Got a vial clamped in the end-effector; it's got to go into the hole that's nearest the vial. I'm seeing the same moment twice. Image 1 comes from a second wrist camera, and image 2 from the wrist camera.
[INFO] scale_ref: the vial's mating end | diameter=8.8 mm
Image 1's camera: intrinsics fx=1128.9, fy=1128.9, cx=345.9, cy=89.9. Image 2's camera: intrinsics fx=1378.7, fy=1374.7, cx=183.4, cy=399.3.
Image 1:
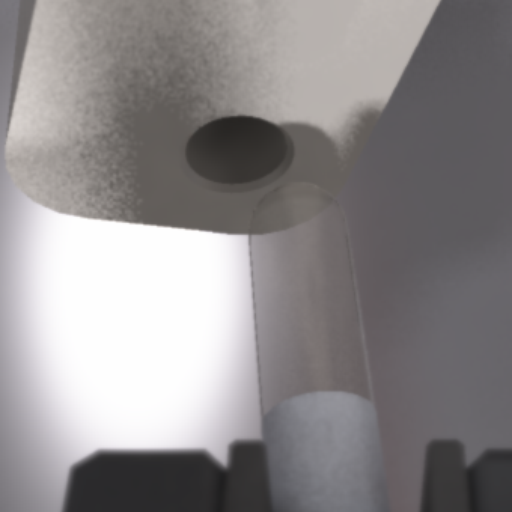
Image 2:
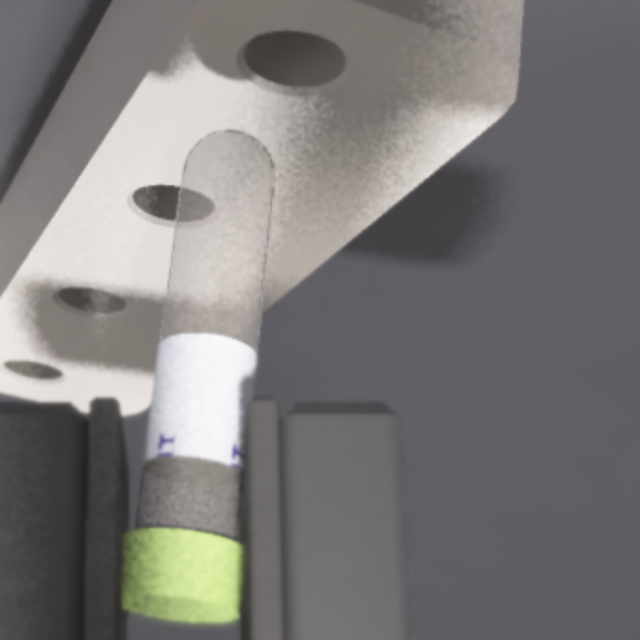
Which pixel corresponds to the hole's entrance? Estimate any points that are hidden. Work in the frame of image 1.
x=237, y=155
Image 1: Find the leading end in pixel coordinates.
x=294, y=194
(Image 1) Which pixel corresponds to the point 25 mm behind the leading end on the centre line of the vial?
x=322, y=454
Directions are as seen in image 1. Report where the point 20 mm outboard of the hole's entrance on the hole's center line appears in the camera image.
x=253, y=334
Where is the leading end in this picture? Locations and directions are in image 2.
x=233, y=136
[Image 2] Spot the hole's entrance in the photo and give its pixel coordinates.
x=293, y=64
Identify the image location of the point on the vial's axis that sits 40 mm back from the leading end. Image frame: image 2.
x=184, y=545
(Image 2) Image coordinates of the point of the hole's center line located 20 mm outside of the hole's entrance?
x=269, y=255
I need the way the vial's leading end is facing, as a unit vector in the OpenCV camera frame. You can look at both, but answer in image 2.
[0.12, -0.93, 0.34]
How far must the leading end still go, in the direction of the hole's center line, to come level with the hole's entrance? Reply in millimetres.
7 mm
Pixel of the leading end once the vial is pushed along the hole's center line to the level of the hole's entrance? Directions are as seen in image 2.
x=242, y=71
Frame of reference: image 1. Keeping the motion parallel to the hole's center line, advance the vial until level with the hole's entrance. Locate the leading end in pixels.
x=286, y=135
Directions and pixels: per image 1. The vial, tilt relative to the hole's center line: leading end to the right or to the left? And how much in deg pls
Right, 1.2°
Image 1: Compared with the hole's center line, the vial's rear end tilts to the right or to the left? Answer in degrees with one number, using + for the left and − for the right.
1.2
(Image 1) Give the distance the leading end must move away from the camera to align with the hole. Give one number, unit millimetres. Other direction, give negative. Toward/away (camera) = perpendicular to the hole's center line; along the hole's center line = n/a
2
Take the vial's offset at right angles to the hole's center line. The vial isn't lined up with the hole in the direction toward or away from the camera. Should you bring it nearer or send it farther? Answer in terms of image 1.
Farther
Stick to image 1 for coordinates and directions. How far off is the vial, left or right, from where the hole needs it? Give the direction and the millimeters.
5 mm right
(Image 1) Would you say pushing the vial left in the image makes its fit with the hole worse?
No
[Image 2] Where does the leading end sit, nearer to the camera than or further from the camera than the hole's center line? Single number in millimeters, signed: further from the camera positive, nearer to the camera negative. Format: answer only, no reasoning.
2
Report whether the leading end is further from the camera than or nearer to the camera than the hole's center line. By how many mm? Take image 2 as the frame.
Further, 2 mm
